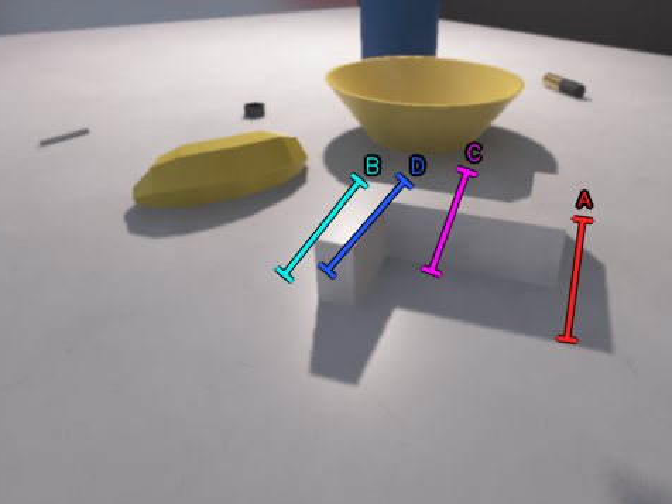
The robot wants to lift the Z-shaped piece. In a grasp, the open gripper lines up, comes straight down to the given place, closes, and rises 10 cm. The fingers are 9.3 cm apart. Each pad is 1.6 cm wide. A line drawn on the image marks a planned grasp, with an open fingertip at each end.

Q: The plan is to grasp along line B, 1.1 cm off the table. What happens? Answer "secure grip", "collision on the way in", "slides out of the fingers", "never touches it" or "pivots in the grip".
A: never touches it
